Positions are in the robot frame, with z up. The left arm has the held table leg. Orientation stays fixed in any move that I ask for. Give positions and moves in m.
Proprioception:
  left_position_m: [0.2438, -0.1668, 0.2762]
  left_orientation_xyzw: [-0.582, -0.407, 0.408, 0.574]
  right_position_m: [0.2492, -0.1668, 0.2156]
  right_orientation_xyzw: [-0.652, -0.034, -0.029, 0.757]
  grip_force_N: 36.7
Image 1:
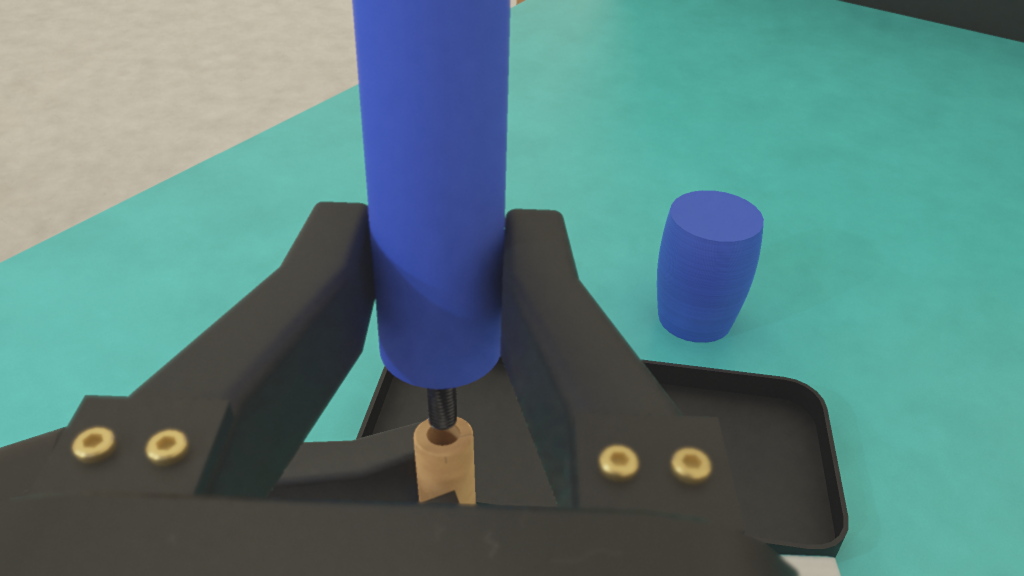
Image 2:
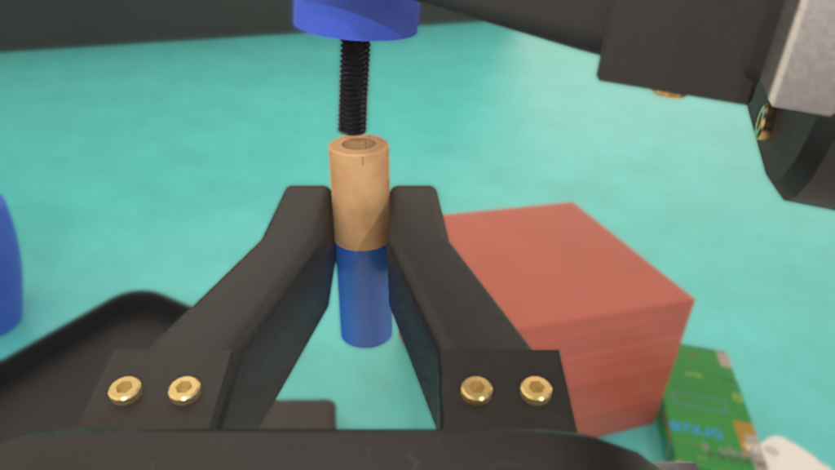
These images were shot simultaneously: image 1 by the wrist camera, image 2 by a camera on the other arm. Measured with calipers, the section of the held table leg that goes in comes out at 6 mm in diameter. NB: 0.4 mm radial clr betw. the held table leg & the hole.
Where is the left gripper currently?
[0.2438, -0.1668, 0.2762]
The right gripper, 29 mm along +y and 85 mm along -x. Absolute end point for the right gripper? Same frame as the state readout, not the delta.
[0.1642, -0.1378, 0.2156]
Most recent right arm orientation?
[-0.652, -0.034, -0.029, 0.757]
